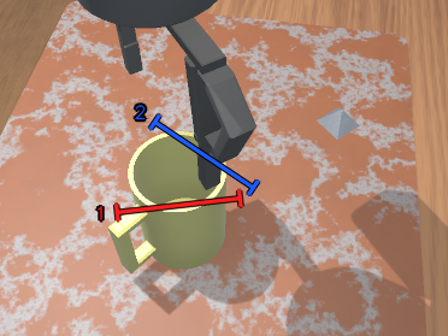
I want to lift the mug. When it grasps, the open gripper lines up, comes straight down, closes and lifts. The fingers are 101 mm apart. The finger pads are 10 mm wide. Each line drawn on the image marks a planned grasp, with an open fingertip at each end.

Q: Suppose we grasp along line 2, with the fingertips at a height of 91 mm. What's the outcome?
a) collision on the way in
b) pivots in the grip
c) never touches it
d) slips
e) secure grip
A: d
